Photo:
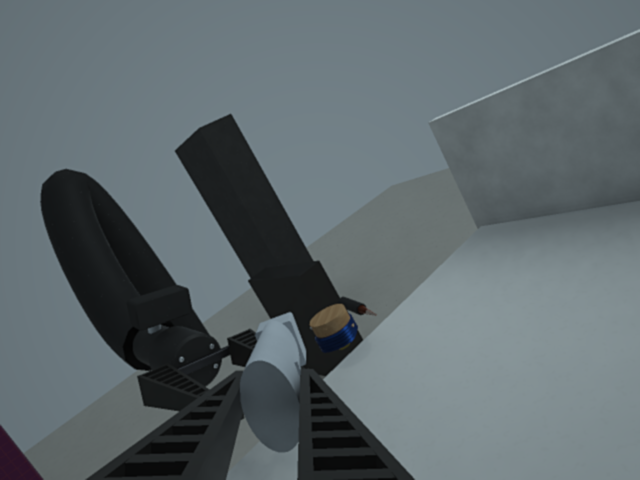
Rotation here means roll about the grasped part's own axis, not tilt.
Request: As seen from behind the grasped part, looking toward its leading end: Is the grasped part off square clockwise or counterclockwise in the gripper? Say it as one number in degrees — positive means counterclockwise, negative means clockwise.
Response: +19
